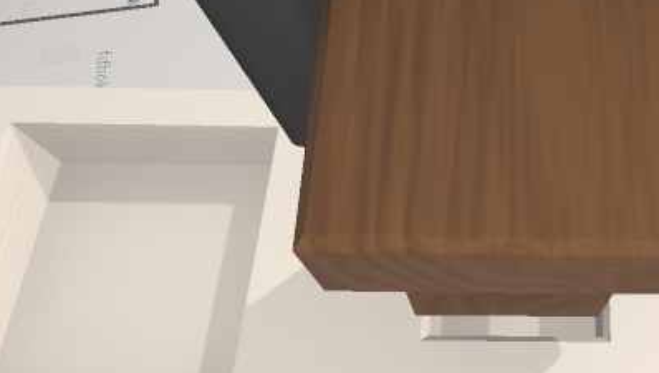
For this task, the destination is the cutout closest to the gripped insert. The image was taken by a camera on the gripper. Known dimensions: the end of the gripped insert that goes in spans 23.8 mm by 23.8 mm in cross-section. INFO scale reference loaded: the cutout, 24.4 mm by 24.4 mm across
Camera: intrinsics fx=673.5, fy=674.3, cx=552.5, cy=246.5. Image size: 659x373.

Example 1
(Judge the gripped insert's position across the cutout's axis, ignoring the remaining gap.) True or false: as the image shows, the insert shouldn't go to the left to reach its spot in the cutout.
True
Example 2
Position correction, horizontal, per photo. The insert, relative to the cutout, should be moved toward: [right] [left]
Right
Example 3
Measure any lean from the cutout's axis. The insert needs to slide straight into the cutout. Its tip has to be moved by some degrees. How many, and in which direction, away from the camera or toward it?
3 degrees, toward the camera.
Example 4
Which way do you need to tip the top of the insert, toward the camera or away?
away
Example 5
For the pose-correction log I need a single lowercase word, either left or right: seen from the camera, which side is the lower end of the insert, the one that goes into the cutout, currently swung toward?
left
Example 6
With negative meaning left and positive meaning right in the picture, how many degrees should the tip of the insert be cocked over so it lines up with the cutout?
3°
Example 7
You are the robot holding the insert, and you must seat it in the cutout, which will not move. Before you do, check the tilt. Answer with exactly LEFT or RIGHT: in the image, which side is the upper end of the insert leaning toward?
RIGHT
